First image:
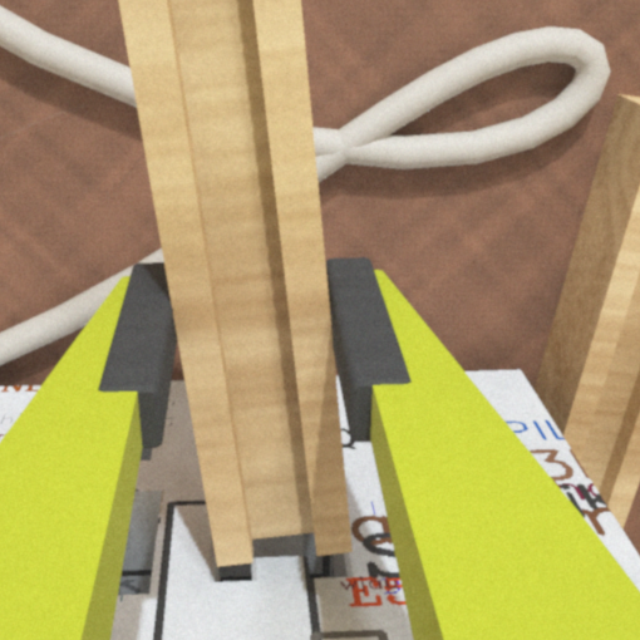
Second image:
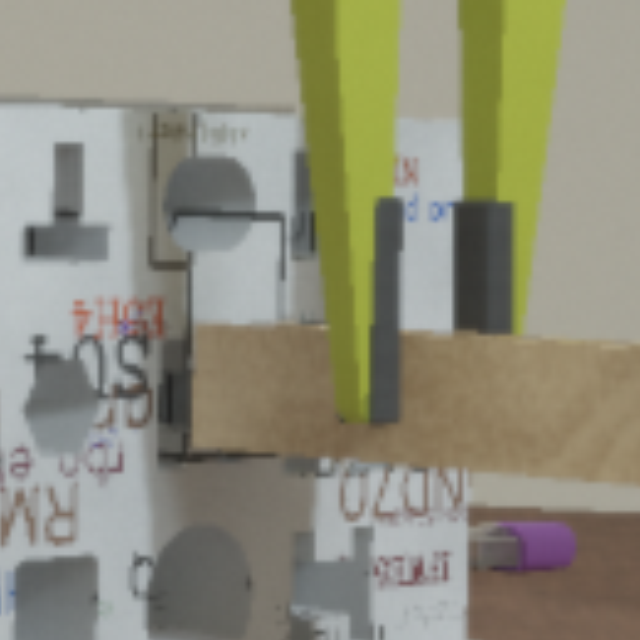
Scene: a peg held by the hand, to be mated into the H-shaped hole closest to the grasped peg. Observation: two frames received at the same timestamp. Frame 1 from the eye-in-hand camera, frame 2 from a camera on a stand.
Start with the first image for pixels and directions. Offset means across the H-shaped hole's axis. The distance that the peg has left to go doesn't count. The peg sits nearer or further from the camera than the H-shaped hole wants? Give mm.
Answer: Nearer, 3.6 mm.
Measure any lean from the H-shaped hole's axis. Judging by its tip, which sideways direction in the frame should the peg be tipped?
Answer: Left
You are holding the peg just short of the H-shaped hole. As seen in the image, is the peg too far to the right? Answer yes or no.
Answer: Yes
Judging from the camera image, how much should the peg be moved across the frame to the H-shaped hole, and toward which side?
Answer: 0.7 mm toward the left
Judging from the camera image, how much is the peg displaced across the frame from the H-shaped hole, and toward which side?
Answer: 0.7 mm toward the right
